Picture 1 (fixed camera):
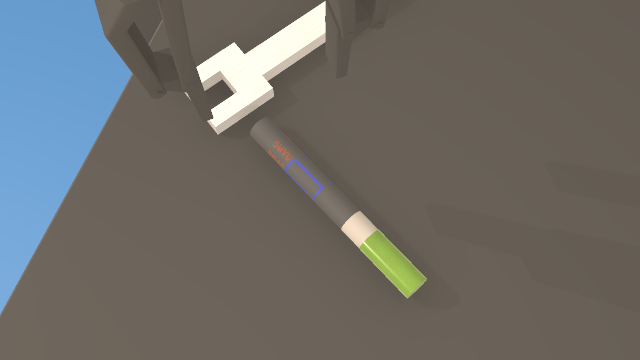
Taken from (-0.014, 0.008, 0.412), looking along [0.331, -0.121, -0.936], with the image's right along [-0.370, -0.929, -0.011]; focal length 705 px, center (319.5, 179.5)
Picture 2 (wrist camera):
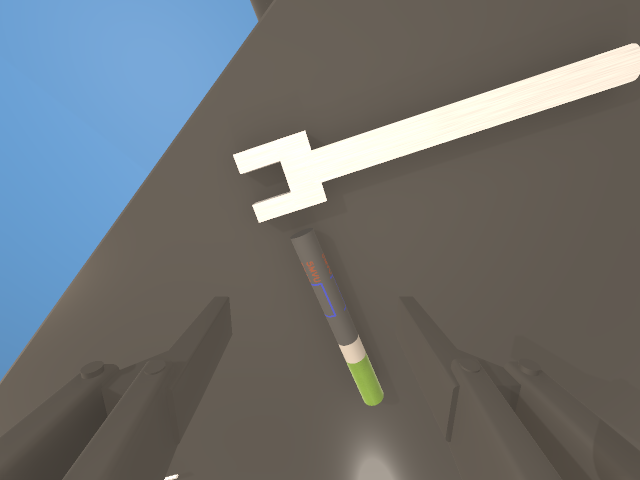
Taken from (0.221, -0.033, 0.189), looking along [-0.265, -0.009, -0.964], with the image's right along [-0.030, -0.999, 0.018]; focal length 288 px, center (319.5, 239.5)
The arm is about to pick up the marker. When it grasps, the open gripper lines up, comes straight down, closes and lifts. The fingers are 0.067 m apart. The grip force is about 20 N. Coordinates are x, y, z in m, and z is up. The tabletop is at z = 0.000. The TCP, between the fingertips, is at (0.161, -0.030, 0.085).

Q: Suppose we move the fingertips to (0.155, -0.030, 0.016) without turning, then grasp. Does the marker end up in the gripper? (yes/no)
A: no
